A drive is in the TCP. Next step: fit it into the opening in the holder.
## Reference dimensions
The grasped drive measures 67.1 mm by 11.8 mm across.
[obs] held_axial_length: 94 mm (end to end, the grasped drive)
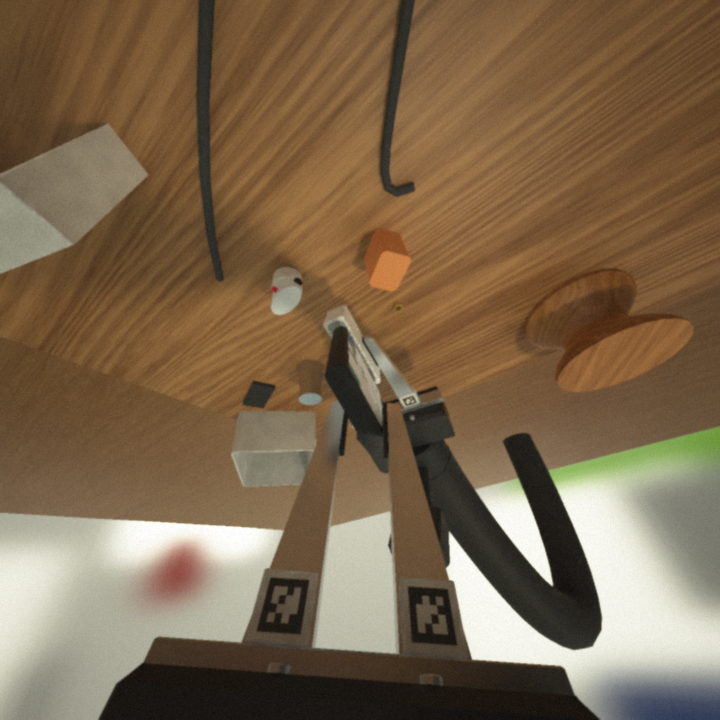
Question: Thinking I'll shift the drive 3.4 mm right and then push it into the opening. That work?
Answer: No. That move goes the wrong way. Tilt the drive's tail end 4 degrees left and 17 degrees to the far side, pivoting on its leading end. Move the drive 3.4 mm left. Then push it straight in.

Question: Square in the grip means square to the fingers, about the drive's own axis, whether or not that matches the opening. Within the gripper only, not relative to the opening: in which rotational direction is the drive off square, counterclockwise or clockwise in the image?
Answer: Counterclockwise

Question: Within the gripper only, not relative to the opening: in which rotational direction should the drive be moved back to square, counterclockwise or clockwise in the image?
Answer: Clockwise
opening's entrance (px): (353, 355)
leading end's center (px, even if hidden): (356, 363)
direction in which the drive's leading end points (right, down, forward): [-0.05, -0.30, 0.95]
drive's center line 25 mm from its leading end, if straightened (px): (355, 382)
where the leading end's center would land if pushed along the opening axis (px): (357, 356)
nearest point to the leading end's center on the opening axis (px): (352, 362)
